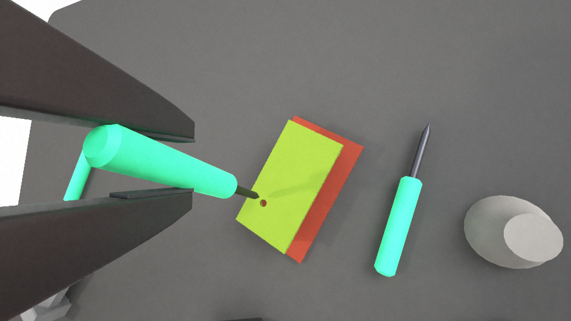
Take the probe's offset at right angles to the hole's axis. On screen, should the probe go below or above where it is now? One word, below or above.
below
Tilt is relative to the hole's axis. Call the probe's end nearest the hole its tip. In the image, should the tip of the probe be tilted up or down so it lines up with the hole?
up
